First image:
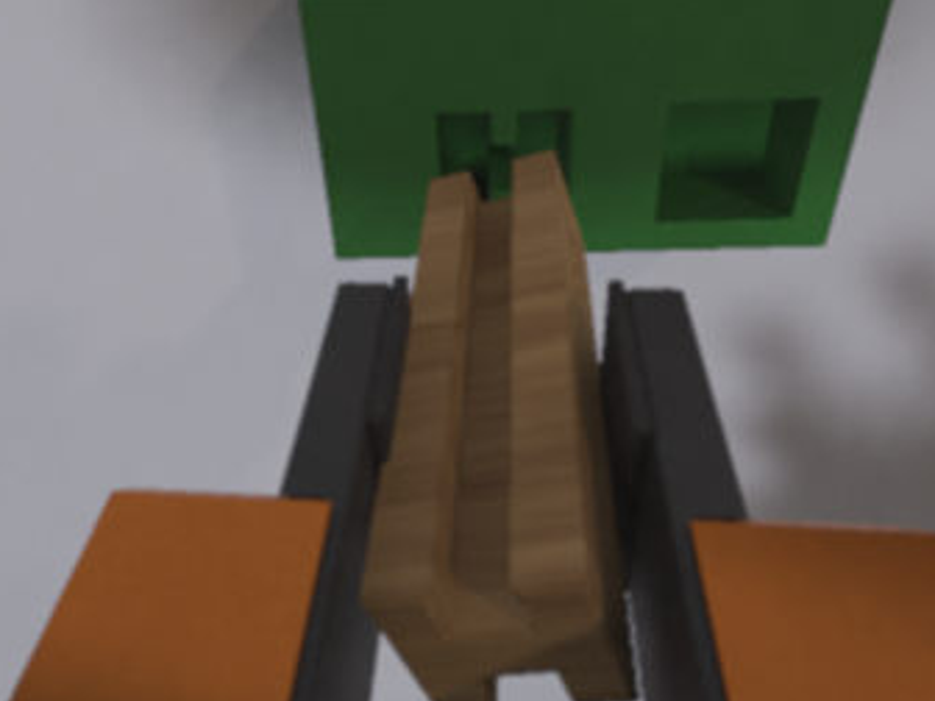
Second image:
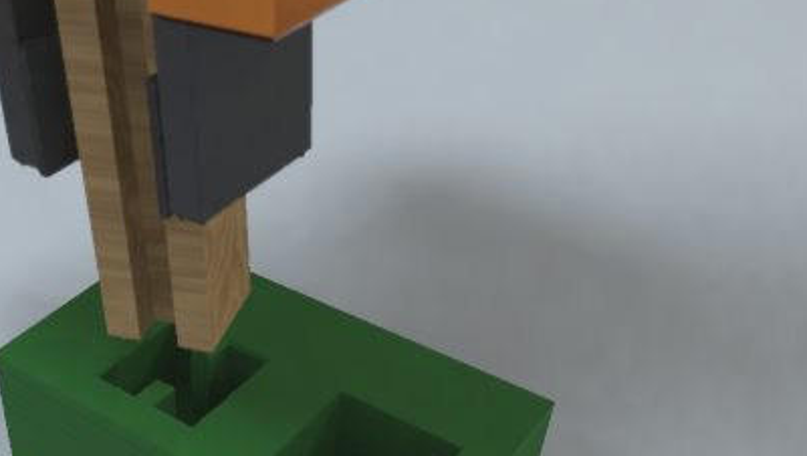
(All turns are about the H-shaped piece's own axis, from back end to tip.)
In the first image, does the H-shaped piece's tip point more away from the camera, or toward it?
Away
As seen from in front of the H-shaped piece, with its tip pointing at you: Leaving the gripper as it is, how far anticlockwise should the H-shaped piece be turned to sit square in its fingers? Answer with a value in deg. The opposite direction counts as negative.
17
